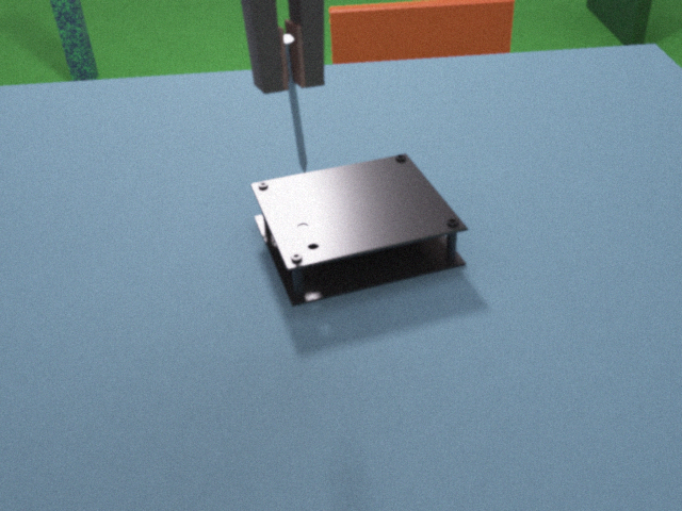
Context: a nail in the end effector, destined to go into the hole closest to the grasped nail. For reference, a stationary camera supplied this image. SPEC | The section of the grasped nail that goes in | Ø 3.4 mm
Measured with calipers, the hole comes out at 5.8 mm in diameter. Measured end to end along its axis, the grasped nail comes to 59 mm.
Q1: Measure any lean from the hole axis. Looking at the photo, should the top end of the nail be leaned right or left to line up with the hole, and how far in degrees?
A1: Right, 3°
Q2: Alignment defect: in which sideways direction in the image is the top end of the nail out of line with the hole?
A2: Left
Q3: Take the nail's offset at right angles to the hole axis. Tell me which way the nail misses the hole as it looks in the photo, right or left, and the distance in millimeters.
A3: Left, 0.9 millimeters
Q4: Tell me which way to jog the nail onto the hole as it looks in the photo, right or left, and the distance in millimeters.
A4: Right, 0.9 millimeters
